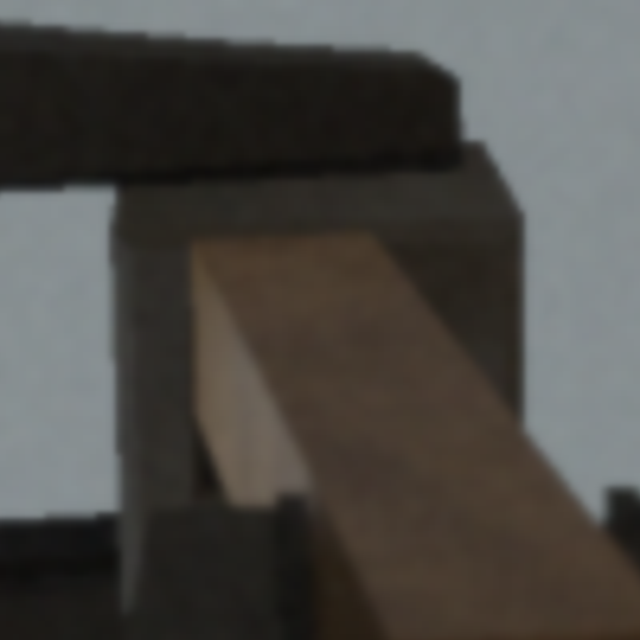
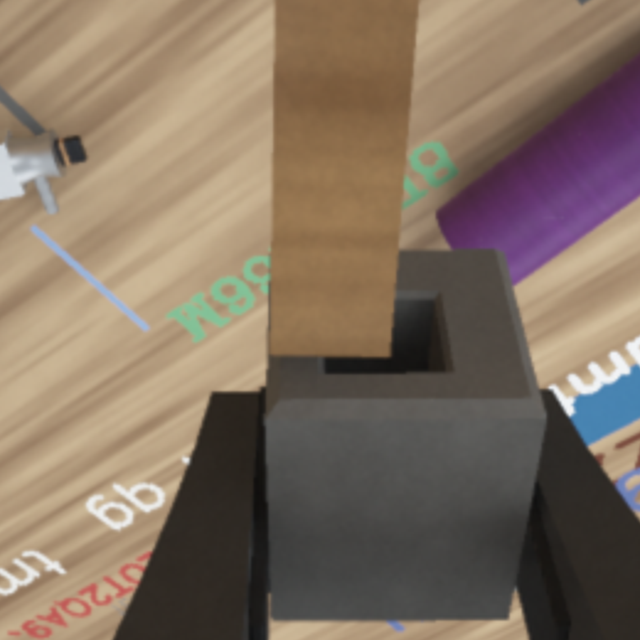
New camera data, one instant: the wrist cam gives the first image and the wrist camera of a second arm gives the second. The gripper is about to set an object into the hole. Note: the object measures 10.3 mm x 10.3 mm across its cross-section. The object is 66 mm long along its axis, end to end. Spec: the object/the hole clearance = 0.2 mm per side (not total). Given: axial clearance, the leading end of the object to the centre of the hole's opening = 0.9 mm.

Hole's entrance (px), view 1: (291, 401)
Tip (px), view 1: (282, 323)
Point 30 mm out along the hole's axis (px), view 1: (306, 555)
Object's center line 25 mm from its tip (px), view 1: (352, 446)
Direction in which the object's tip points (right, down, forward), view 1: [-0.11, -0.24, 0.96]
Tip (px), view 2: (327, 326)
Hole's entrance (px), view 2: (381, 330)
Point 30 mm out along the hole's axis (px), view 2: (399, 14)
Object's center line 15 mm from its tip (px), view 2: (335, 172)
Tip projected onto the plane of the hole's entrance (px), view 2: (327, 333)
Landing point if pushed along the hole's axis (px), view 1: (282, 319)
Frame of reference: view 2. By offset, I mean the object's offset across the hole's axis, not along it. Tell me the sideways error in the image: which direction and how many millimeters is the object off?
Left, 4.9 mm
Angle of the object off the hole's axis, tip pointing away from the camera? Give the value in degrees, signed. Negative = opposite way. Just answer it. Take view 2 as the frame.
-6.8
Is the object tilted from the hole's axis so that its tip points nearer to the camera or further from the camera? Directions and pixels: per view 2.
Nearer
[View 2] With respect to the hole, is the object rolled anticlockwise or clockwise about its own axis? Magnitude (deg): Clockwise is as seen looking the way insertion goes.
0.0 degrees
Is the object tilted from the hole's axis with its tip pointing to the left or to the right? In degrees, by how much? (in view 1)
6.8 degrees left
